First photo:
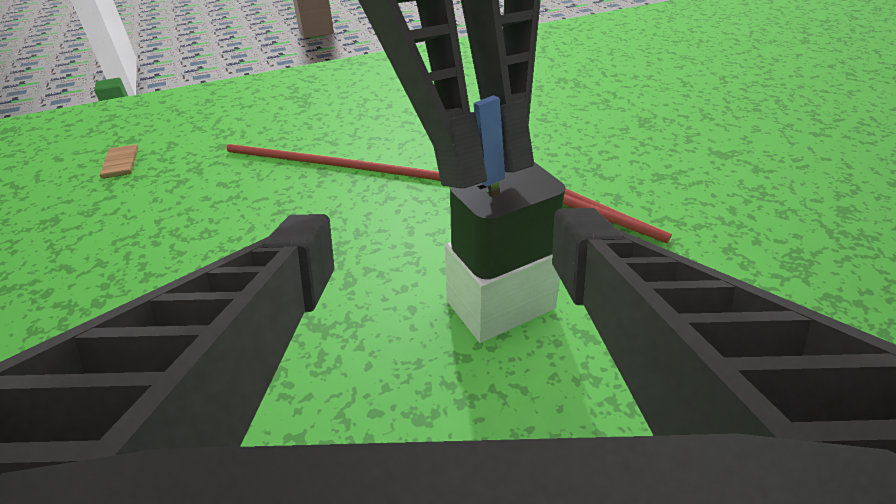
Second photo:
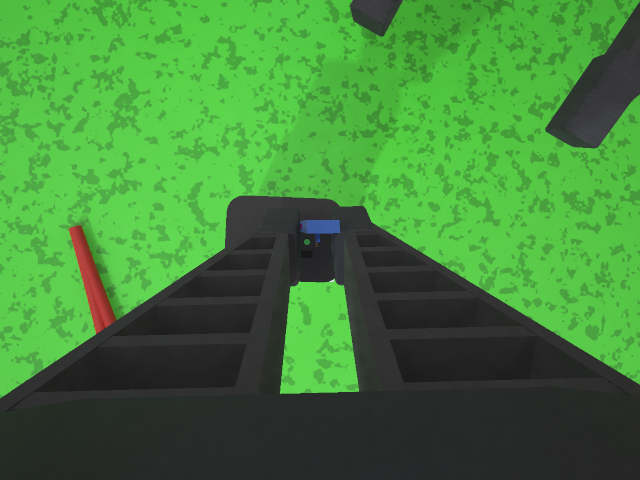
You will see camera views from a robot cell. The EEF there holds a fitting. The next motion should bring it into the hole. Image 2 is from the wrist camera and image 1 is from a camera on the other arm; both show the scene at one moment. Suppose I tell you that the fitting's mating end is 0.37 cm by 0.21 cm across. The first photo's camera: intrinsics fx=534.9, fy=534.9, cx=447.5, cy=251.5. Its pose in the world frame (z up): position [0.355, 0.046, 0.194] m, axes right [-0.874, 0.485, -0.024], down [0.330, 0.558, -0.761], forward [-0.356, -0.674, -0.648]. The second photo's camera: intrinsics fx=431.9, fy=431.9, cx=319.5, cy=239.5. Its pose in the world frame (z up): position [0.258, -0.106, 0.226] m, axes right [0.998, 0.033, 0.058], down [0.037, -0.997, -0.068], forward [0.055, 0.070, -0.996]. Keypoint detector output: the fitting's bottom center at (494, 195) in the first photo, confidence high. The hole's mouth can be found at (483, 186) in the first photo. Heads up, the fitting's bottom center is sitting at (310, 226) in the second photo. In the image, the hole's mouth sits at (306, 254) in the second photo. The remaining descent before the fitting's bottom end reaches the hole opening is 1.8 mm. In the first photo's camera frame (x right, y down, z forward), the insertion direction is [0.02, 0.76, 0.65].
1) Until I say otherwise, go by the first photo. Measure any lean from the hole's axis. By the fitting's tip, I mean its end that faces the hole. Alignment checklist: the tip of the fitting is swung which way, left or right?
right
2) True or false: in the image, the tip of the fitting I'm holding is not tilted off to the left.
True
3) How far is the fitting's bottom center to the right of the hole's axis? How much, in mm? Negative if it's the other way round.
4.4
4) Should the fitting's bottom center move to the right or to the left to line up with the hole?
Left
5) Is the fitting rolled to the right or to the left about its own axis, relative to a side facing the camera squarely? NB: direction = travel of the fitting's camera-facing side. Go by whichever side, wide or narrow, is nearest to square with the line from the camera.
Right
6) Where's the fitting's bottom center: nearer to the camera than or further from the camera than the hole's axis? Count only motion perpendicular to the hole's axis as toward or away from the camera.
Nearer
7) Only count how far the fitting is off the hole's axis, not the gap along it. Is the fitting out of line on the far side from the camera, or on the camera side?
On the camera side, 8.4 mm.
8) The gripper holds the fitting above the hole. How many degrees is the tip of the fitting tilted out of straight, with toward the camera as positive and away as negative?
+2.9°
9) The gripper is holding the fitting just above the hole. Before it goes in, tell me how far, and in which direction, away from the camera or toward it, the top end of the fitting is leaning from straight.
2.9 degrees, away from the camera
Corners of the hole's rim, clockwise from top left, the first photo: (476, 186), (485, 183), (489, 186), (480, 189)
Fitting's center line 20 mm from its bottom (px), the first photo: (490, 146)
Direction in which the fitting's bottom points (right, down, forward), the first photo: [0.13, 0.79, 0.60]
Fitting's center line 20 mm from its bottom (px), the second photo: (316, 226)
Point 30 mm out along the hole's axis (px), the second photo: (309, 250)
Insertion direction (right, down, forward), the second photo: [-0.06, 0.07, 1.00]
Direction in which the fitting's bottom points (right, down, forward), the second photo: [-0.11, -0.03, 0.99]
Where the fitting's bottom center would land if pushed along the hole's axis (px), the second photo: (310, 226)
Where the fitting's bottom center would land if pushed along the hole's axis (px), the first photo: (494, 199)
